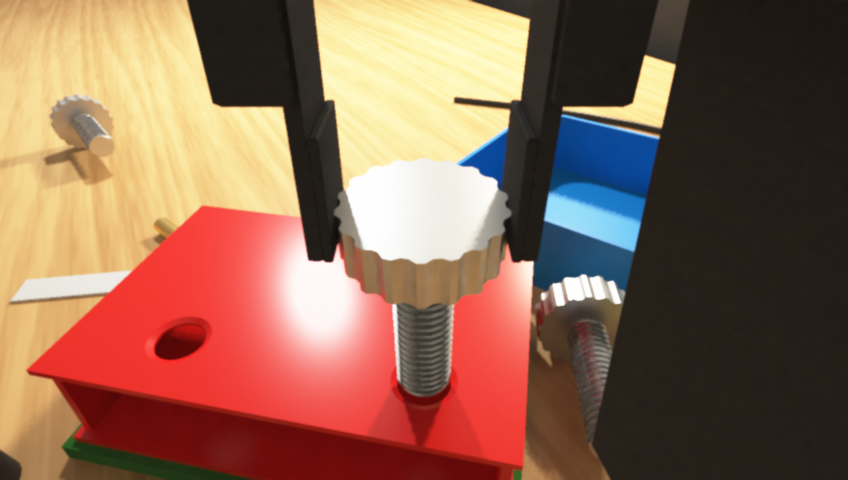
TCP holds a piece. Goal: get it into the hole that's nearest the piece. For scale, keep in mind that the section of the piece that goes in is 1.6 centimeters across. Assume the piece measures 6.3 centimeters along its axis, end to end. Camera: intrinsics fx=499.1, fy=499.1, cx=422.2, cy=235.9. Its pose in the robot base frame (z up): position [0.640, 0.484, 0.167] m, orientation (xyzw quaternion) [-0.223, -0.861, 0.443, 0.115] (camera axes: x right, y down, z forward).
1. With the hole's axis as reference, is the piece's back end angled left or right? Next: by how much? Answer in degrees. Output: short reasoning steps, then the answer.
Tip at [423, 375]
50 mm back along its center line: [422, 248]
If it were straight, that would be at [424, 239]
The difference has a component of 1.3 px left
At about 4.22 px/mm, that's 1.3 / 4.22 = 0.3 mm
Its back end leans asin(0.3 / 50) = 0° that way
Final answer: 0°
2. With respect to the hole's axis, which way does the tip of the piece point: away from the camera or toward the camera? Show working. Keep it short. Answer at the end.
If it were straight, the piece would be seen about 39° from end-on
It's seen about 35° from end-on
Its back end leans 39 - 35 = 4° toward the camera, so its tip points away from the camera
Final answer: Away
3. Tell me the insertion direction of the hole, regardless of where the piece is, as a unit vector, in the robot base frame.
[0.00, 0.00, -1.00]
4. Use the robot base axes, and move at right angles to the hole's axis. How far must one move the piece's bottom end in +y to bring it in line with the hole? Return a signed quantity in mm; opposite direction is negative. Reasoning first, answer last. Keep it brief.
Move right ≈ 0.1 mm, along [-0.87, 0.49, 0.00]
Move away from the camera ≈ 0.0 mm, along [-0.49, -0.87, 0.00]
y: 0.1 × 0.49 + 0.0 × -0.87 = 0.0 mm
Final answer: 0.0
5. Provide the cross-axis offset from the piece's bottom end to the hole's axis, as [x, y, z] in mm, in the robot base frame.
[-0.1, 0.1, 0.0]
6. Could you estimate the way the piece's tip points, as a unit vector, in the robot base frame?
[-0.04, -0.06, -1.00]
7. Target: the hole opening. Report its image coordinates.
[424, 380]
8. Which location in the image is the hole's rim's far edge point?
[424, 359]
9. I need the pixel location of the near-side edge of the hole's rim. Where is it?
[424, 403]
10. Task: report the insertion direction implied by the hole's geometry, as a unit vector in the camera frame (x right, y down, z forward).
[0.00, 0.81, 0.58]
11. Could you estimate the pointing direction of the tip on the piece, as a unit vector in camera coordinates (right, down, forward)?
[0.01, 0.77, 0.64]
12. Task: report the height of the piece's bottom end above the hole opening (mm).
2.3
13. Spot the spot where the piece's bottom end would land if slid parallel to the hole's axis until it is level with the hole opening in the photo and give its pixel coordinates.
[423, 380]
